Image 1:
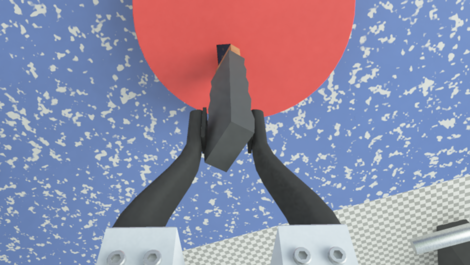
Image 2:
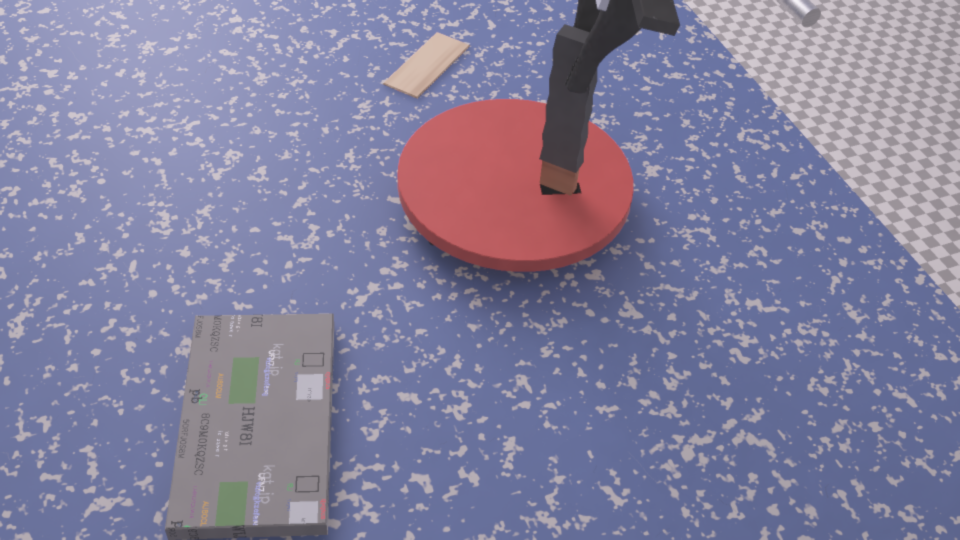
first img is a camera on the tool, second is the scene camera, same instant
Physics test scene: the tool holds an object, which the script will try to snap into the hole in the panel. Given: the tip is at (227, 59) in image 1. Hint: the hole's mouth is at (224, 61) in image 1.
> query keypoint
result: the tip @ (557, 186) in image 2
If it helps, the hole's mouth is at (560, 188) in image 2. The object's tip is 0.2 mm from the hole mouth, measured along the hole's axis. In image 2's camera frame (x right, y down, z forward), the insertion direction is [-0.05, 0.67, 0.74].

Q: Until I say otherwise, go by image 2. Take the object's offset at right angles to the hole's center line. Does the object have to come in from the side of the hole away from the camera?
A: Yes
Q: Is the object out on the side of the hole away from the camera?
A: Yes
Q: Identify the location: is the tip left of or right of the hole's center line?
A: Left
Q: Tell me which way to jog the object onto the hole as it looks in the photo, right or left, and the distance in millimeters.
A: Right, 1.6 millimeters
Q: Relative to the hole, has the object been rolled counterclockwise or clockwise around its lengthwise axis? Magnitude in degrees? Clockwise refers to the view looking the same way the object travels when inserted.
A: Clockwise, 34°
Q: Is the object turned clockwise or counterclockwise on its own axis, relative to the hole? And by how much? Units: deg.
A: Clockwise, 34°
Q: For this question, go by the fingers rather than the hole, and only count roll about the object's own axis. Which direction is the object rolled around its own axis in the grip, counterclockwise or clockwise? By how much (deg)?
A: Clockwise, 30°
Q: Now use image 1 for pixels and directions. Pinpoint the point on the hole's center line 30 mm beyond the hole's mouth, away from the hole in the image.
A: (224, 81)
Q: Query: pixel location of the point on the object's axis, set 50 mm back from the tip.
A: (227, 95)
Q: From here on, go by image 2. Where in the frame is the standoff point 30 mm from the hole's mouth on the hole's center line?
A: (567, 143)
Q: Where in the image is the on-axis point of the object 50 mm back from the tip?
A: (568, 109)
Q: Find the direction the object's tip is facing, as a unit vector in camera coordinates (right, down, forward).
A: [-0.05, 0.67, 0.74]
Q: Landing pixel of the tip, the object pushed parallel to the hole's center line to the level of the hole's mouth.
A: (557, 186)
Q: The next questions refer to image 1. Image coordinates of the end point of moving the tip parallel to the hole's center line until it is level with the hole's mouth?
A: (227, 59)
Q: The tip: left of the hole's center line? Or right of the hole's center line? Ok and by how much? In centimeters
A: Right, 0.14 cm
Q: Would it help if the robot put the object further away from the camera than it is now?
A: Yes
